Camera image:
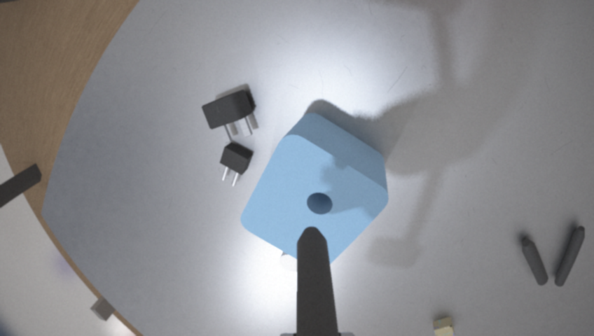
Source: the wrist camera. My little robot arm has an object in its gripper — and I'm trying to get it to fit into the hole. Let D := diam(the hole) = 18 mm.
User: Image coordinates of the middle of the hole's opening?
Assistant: (319, 203)

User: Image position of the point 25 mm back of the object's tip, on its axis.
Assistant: (313, 262)

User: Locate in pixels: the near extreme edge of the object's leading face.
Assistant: (313, 226)

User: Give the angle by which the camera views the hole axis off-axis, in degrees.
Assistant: 35

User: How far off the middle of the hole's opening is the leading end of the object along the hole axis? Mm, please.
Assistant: 25.1 mm

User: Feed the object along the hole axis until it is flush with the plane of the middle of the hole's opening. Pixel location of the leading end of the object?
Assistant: (318, 209)

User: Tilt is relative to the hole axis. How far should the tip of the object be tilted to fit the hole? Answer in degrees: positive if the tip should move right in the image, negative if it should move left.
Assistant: +14°

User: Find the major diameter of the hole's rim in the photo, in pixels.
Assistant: 26

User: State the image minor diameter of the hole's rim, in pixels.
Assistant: 22

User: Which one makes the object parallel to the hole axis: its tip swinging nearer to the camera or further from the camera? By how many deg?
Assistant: 3 degrees nearer

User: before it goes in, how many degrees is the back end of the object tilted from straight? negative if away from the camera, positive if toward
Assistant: +3°

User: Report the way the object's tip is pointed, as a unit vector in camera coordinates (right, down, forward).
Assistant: [0.00, -0.44, 0.90]

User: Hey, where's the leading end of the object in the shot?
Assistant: (311, 232)

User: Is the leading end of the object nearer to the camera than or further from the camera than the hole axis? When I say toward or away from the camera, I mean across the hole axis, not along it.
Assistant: Further
